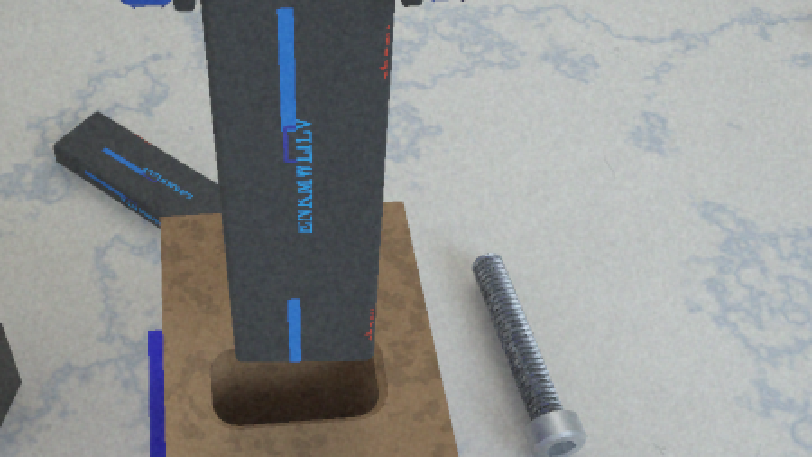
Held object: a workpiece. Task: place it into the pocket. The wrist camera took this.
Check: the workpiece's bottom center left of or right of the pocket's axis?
right
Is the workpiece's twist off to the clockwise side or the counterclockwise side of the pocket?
clockwise
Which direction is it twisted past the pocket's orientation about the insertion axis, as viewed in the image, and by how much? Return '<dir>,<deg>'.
clockwise,5
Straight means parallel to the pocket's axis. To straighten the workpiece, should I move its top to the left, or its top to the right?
Top to the right
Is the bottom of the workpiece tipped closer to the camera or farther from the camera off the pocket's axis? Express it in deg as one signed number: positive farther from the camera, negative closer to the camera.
-3
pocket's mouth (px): (294,377)
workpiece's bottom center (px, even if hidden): (304,341)
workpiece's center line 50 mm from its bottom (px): (299,102)
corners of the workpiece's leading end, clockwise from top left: (241,323), (366,321), (368,359), (240,361)
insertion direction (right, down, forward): [-0.01, 0.64, 0.77]
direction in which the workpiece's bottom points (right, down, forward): [0.02, 0.68, 0.73]
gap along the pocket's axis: 11.5 mm
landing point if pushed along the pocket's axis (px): (302,379)
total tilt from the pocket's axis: 4°
